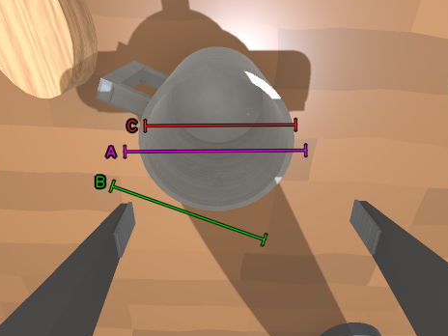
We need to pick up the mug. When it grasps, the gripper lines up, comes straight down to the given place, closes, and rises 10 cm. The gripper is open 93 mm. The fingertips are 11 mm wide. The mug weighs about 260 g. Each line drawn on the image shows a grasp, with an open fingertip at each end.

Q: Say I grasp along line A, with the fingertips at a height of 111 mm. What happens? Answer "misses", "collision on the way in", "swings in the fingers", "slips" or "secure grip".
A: misses
